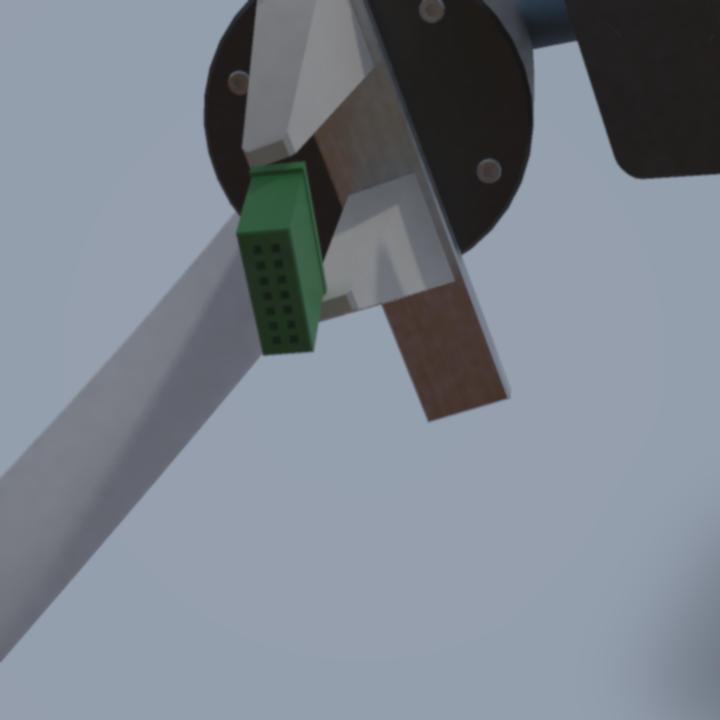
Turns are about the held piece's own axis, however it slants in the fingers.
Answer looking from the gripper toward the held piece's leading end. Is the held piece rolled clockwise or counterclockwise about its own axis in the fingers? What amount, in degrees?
counterclockwise, 15°
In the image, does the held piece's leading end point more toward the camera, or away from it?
toward
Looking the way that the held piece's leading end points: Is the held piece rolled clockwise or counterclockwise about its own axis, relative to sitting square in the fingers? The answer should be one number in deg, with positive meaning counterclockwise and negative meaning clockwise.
15
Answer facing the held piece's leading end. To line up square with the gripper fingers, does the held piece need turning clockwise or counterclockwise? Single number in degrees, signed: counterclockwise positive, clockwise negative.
15
